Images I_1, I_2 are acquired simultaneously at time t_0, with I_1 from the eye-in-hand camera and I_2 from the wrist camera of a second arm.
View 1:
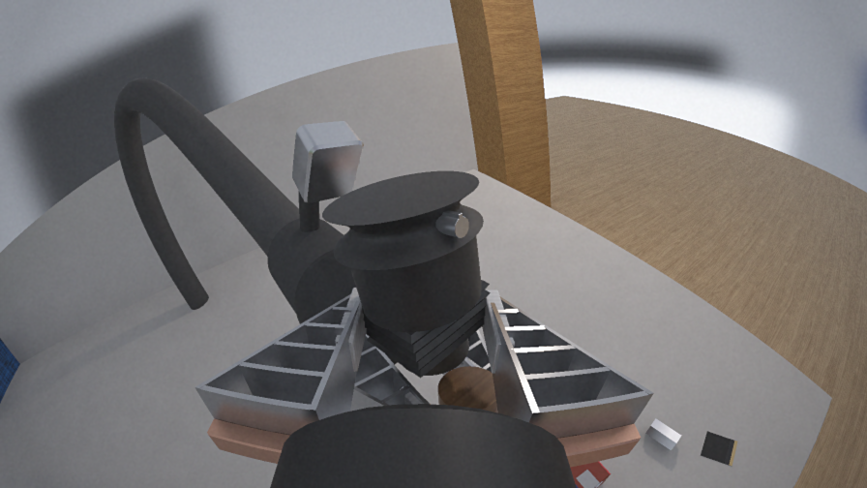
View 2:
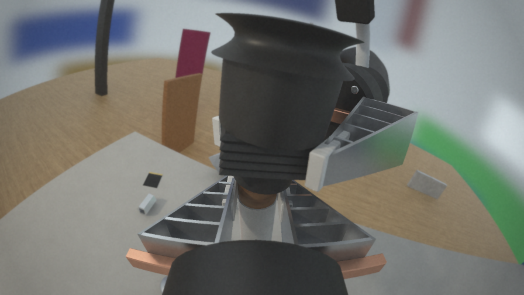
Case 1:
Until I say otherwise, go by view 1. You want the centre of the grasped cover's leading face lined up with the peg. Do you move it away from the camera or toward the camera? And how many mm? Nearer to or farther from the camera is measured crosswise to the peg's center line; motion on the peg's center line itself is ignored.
toward, 12.3 mm
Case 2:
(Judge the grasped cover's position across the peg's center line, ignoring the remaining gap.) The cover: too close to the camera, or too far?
Too far
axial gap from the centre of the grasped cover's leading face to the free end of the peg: 10.4 mm
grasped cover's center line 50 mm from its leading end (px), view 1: (410, 239)
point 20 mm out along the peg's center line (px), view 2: (259, 135)
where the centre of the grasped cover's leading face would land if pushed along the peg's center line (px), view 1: (434, 367)
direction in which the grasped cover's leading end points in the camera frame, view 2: [-0.15, 0.82, 0.56]
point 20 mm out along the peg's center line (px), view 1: (469, 349)
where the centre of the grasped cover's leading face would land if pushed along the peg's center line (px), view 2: (262, 187)
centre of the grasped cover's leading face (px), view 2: (262, 172)
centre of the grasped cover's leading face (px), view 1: (433, 349)
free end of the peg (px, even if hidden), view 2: (258, 165)
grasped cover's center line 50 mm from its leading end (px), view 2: (283, 67)
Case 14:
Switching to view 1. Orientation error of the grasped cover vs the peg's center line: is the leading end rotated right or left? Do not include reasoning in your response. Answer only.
right
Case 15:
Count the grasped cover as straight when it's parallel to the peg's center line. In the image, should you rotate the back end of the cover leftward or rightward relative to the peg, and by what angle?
Rightward, 6°
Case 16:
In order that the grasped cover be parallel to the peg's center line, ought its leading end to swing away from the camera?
no
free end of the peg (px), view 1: (469, 387)
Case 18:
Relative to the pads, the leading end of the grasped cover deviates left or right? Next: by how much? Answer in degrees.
right, 10°
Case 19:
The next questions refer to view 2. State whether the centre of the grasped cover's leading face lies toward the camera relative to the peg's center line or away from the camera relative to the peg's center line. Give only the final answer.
toward
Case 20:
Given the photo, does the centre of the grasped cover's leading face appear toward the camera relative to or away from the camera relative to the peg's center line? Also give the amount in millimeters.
toward, 18.4 mm
